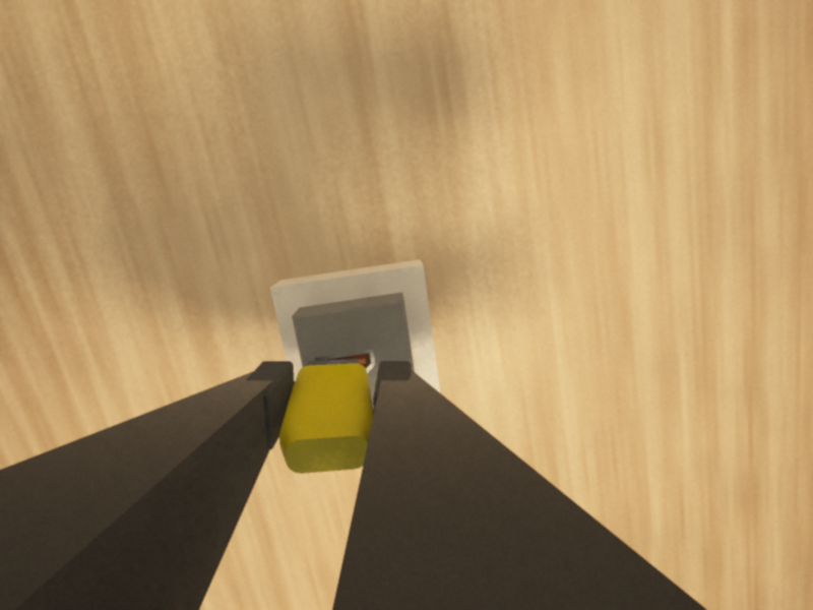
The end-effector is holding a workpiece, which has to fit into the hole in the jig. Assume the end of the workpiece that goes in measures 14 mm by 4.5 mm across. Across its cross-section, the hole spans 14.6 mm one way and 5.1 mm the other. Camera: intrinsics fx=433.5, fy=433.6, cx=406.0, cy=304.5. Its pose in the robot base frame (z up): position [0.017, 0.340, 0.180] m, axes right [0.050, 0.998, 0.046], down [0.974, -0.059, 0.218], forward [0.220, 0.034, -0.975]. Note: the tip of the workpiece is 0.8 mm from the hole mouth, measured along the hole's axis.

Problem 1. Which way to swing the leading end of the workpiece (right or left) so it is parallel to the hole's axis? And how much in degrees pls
right, 5 degrees

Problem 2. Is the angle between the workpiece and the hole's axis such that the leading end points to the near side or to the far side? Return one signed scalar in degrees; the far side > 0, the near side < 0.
3

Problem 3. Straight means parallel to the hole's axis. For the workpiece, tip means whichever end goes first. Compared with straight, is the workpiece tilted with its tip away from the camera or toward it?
It's tilted with its tip away from the camera.

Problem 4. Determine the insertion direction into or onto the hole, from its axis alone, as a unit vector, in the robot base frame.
[0.00, 0.00, -1.00]

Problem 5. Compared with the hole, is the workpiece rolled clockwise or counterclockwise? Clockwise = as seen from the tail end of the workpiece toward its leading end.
clockwise

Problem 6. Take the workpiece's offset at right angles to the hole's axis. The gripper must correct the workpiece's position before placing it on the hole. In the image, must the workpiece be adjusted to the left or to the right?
To the right

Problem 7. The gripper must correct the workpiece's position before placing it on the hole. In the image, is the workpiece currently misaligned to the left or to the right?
To the left

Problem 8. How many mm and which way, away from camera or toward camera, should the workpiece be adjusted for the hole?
1.3 mm toward the camera.

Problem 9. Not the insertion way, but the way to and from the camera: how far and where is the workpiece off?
1.3 mm too far from the camera

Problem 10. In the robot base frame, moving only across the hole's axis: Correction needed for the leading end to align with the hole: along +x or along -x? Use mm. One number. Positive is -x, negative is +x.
0.1

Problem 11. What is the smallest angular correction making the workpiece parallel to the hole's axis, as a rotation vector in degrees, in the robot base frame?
[6, 1, 0]
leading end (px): [333, 367]
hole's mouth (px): [345, 365]
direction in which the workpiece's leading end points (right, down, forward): [-0.14, -0.20, 0.97]
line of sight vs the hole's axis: 21 degrees
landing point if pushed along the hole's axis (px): [333, 366]
